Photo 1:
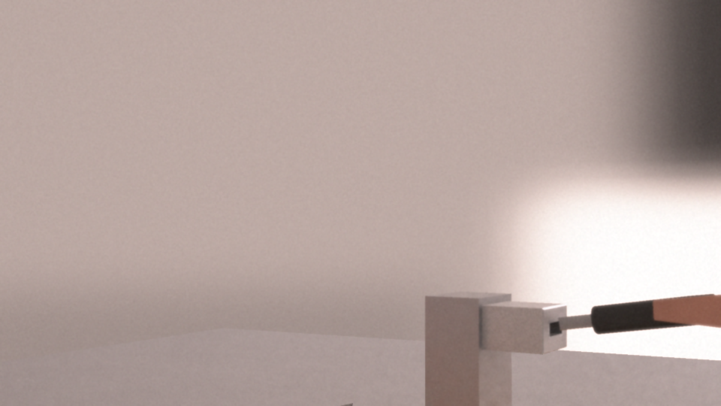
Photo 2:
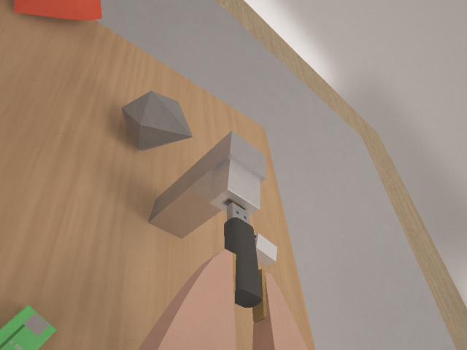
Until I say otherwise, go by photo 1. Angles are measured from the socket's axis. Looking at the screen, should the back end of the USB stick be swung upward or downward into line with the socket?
downward
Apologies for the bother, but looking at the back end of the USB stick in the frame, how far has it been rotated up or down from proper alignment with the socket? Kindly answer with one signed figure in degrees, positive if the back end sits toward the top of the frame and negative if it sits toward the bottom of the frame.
+9°
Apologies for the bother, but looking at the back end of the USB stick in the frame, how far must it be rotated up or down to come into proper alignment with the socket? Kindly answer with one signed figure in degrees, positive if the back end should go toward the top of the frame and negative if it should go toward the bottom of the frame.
-9°
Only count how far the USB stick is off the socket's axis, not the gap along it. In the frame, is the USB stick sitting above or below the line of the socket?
Above
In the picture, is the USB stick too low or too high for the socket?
It's too high in the picture.
